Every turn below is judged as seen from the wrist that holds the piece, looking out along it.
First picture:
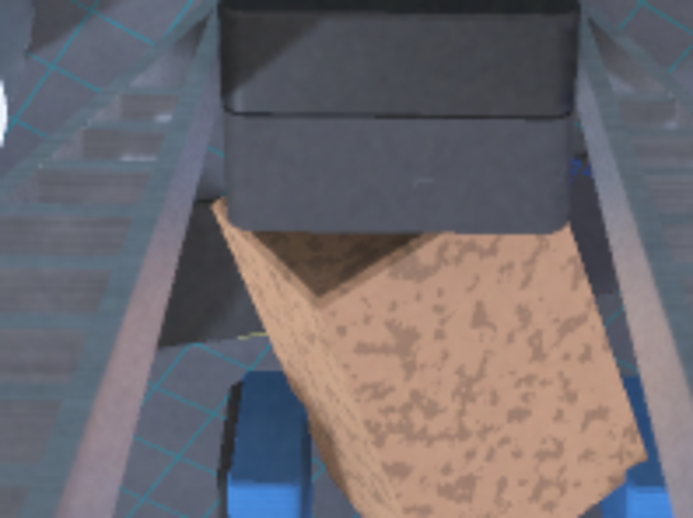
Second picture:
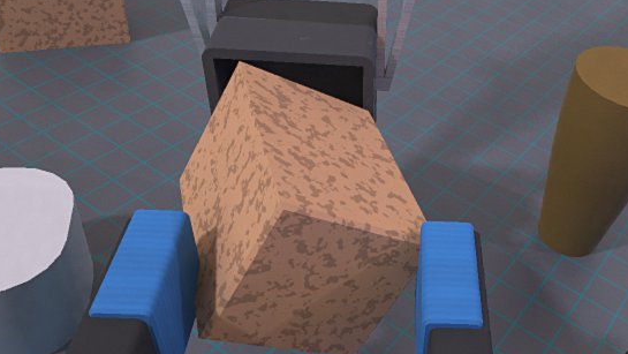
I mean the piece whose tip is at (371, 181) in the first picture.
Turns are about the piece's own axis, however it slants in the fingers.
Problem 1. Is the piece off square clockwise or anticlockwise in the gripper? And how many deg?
Clockwise, 30°
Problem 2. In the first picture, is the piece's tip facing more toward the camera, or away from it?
Toward
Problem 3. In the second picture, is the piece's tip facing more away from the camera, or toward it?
Away
